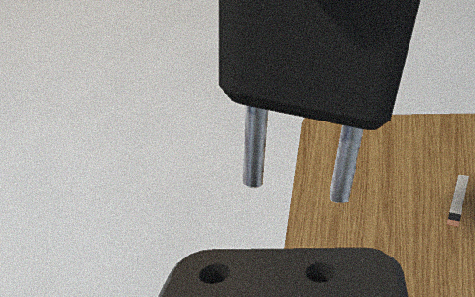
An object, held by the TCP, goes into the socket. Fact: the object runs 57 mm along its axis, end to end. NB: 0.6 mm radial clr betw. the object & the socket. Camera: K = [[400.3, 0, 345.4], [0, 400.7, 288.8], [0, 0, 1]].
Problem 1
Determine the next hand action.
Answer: Tilt the object's back end 12° to the left and 4° nearer to the camera, pivoting on its tip. Shift the object 7.5 mm to the left and 23.2 mm nearer to the camera. Then push it straight in.
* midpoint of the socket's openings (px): (268, 272)
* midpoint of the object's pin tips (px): (296, 192)
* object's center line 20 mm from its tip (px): (308, 95)
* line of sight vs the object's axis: 66°
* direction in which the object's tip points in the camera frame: [-0.19, 0.79, 0.58]
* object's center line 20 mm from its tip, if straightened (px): (286, 96)
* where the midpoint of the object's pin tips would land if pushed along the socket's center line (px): (297, 202)
